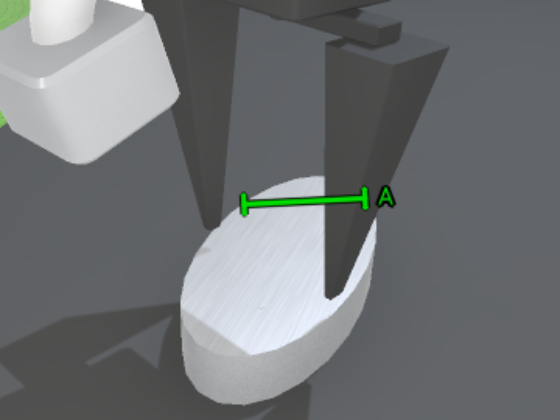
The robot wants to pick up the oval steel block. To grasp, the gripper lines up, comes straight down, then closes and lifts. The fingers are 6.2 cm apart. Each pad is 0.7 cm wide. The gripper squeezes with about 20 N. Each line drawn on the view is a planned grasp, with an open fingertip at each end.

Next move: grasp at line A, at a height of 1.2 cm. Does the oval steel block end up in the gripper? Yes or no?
No
